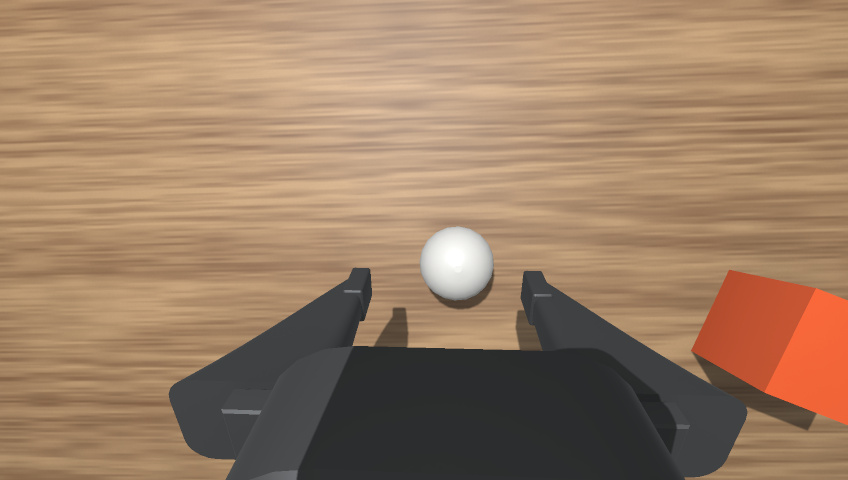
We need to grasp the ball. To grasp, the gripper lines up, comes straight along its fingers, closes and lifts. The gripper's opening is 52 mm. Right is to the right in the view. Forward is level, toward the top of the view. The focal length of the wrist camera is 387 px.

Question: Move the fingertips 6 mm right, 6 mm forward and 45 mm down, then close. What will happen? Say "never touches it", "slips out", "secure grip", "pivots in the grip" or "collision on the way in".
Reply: secure grip

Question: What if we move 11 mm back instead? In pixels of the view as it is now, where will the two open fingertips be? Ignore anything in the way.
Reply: [371, 312] and [521, 315]

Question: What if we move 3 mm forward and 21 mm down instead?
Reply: [380, 264] and [510, 267]

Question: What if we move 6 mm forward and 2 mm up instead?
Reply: [370, 265] and [523, 268]

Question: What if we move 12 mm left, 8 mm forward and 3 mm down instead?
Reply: [341, 258] and [487, 260]

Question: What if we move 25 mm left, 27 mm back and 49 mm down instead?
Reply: [339, 317] and [447, 320]

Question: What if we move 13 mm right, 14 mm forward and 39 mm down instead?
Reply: [414, 235] and [533, 237]

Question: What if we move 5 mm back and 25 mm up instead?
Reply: [355, 317] and [540, 321]

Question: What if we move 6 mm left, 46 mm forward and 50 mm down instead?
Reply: [376, 164] and [488, 164]
